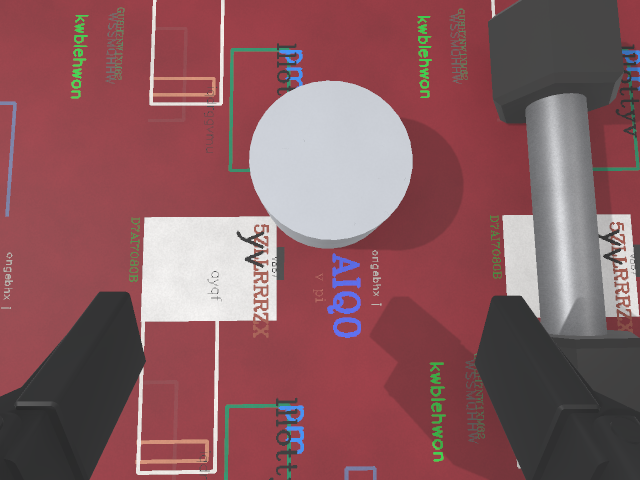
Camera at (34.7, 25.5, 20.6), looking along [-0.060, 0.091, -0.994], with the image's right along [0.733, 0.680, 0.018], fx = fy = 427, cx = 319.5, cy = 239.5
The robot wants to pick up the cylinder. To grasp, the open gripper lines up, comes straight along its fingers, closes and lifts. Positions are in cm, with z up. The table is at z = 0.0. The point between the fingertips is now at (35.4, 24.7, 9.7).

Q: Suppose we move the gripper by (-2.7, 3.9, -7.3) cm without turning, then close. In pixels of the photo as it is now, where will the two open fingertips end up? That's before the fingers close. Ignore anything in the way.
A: (228, 201) and (426, 203)

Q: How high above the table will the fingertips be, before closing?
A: 2.4 cm

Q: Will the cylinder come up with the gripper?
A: Yes

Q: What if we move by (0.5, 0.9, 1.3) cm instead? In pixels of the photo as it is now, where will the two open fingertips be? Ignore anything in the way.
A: (162, 319) and (551, 323)

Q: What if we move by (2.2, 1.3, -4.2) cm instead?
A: (259, 333) and (506, 335)

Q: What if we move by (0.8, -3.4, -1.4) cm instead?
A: (89, 437) and (404, 439)

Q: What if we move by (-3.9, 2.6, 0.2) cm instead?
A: (101, 146) and (436, 152)
